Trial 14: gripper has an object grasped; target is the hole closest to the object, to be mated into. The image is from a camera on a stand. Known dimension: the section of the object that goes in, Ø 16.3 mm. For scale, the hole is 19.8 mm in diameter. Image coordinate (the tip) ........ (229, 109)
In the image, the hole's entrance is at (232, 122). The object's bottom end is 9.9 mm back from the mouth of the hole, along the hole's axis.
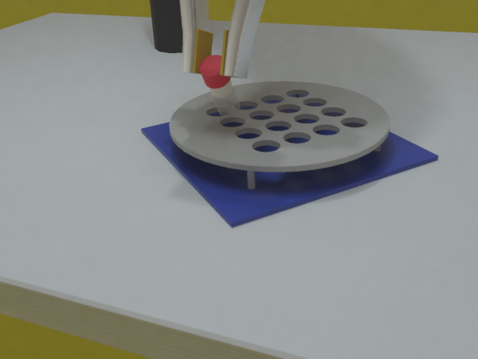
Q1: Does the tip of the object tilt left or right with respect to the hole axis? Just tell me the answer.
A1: right
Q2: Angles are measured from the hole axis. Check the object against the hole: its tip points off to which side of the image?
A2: Right
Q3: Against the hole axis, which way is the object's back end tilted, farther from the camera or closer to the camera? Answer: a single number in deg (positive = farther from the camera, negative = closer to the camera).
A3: -28.1
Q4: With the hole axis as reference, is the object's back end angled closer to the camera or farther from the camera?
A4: closer
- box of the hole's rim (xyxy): [219, 117, 245, 127]
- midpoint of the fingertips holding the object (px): (214, 75)
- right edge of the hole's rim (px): (245, 121)
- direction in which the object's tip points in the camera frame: [0.23, 0.52, 0.82]
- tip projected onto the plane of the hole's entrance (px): (230, 121)
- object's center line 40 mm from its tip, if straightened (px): (227, 57)
